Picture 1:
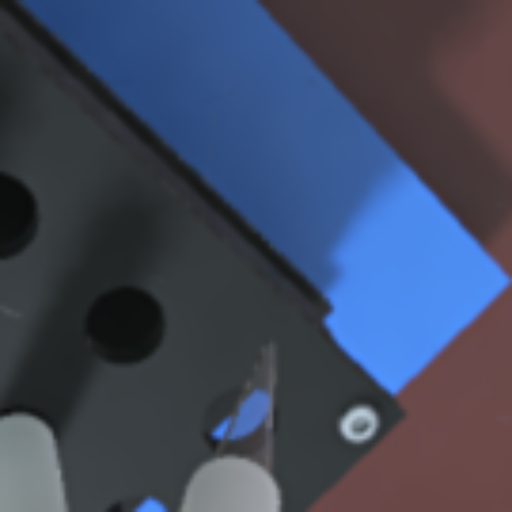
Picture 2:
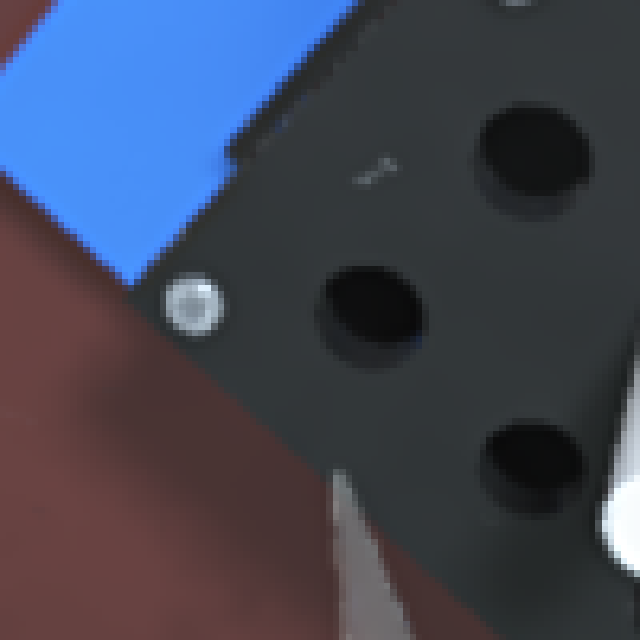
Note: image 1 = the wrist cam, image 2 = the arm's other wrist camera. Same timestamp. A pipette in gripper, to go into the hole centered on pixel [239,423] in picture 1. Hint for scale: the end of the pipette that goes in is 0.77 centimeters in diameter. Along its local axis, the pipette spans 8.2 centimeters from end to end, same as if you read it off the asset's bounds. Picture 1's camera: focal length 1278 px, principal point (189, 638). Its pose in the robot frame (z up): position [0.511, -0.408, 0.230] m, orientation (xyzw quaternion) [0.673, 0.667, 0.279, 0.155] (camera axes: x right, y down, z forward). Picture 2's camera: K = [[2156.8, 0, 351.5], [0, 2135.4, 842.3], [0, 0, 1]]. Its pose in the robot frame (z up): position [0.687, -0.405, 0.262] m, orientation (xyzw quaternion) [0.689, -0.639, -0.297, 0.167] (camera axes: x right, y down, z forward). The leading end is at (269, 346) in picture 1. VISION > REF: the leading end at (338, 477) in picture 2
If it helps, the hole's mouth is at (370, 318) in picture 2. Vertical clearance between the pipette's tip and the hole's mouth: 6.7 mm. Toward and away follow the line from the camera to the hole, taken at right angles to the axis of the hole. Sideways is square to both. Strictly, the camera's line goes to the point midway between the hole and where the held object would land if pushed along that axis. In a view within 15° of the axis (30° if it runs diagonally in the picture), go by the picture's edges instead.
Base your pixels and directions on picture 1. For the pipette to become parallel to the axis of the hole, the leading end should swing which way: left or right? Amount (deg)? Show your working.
Leading end at (269, 346)
30 mm back along its center line: (245, 446)
If it were straight, that would be at (325, 449)
The difference has a component of 70.1 px left
At about 8.59 px/mm, that's 70.1 / 8.59 = 8.2 mm
Its tail end leans asin(8.2 / 30) = 16° that way, so its leading end points right
Answer: left, 16°
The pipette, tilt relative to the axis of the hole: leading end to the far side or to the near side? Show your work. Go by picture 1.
Leading end at (269, 346)
30 mm back along its center line: (245, 446)
If it were straight, that would be at (325, 449)
The difference has a component of 32.6 px to the near side
At about 7.37 px/mm, that's 32.6 / 7.37 = 4.4 mm
Its tail end leans asin(4.4 / 30) = 8° that way, so its leading end points to the far side
Answer: far side
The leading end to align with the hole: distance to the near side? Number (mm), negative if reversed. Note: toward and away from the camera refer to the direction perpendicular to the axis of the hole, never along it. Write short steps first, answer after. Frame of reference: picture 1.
Picture 1: leading end at (269, 346), hole at (239, 423)
Picture 2: leading end at (338, 477), hole at (370, 318)
Let g be the gap along the axis, d the offset away from picture 1's camera, and s the offset to the right in picture 1
s ≈ 8.5 mm
In picture 1 it looks -7.6 mm out along the axis: 0.49 g + 0.87 d - 0.04 s = -7.6
In picture 2 it looks 15.8 mm out along the axis: 0.45 g - 0.58 d + 0.68 s = 15.8
Solving: g = 6.7 mm, d = -12.1 mm
Answer: -12.1
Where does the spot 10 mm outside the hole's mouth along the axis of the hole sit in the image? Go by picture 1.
(253, 455)
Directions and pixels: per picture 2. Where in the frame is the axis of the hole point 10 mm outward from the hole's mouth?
(350, 361)
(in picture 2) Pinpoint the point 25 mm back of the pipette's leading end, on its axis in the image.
(368, 607)
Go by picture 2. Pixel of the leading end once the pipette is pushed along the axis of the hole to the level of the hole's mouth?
(351, 447)
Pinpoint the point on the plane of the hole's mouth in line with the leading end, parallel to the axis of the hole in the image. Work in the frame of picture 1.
(259, 327)
